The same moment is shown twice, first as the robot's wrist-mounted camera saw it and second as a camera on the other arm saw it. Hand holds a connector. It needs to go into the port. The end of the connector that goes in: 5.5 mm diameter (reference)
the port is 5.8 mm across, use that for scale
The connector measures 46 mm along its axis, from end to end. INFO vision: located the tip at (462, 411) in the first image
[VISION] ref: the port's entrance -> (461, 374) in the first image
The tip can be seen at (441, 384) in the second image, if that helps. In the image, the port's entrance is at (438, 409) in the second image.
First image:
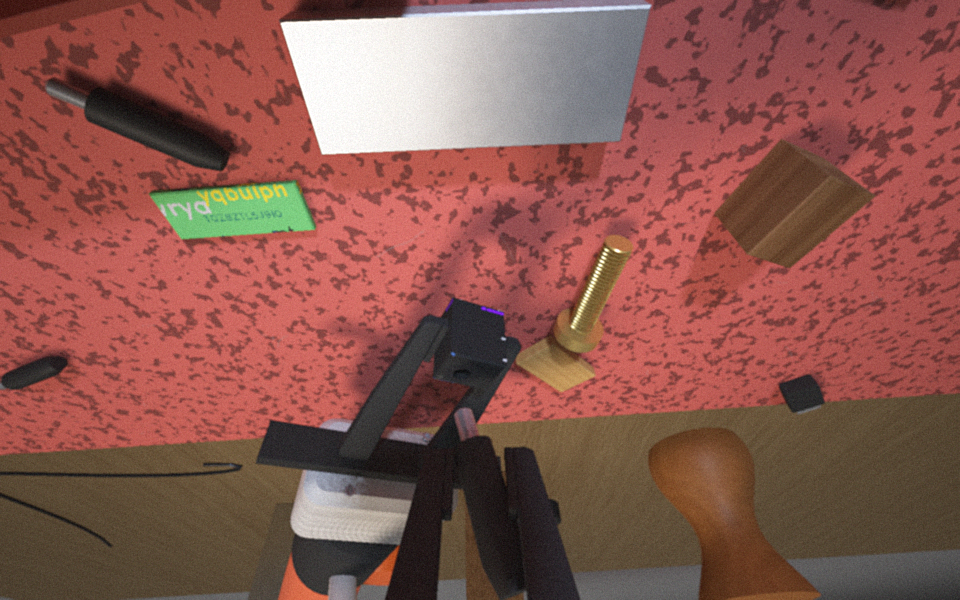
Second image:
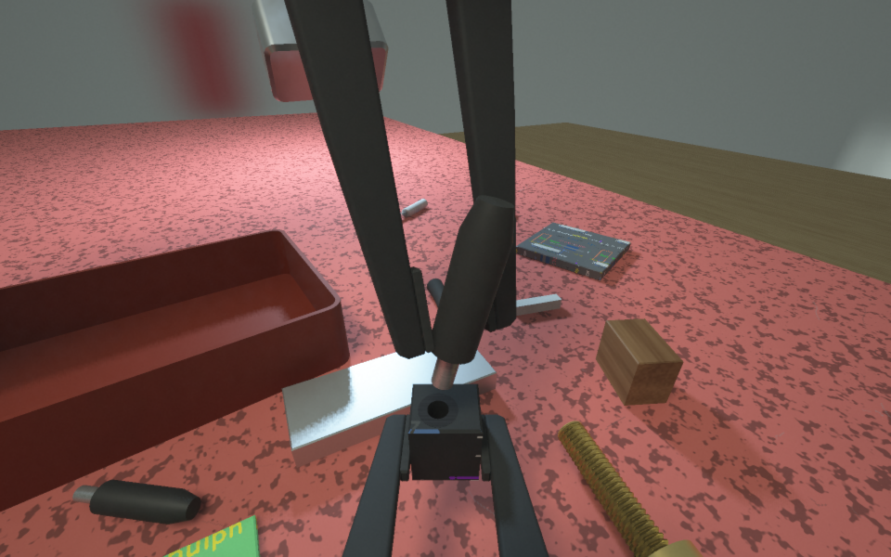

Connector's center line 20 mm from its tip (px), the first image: (481, 477)
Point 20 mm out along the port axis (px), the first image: (461, 435)
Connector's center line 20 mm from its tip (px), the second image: (461, 316)
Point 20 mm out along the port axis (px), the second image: (437, 355)
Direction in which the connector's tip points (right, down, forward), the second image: [-0.23, 0.88, 0.42]
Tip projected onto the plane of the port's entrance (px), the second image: (441, 414)
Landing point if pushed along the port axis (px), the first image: (462, 377)
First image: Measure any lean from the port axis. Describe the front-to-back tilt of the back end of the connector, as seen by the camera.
Leaning toward the camera
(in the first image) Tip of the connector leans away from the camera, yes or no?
Yes
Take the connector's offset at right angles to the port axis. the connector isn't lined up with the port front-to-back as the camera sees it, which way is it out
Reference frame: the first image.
back, away from the camera
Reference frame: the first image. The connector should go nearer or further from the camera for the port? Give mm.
Nearer, 1.8 mm.
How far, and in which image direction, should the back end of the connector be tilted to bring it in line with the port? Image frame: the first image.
15° to the left
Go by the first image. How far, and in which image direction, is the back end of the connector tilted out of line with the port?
15° to the right
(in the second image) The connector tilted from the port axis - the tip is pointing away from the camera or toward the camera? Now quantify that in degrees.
7 degrees toward
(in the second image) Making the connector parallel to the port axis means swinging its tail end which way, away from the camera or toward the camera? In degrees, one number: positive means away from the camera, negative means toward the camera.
-7
